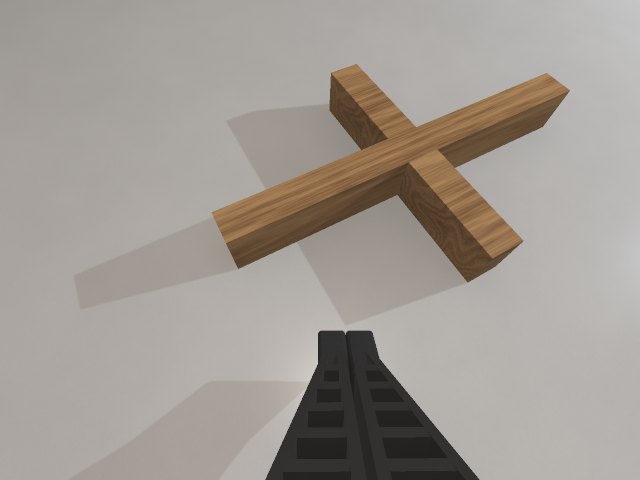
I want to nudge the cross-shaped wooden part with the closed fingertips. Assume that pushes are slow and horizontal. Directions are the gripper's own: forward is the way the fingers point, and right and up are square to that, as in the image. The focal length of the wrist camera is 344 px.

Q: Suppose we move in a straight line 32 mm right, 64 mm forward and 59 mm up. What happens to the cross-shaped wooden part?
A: It slides along with almost no turn.

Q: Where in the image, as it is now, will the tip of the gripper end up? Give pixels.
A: (409, 144)

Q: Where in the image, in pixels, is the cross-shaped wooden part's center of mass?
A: (406, 162)

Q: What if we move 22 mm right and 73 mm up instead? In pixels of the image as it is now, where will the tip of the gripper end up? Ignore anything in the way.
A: (440, 100)
